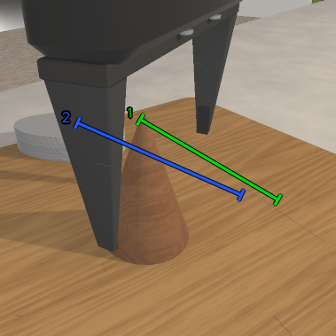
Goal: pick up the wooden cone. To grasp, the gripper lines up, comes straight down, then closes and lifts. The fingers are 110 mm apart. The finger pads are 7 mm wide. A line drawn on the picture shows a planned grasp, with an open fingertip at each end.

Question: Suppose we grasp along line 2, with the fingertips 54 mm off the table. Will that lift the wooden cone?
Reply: Yes.
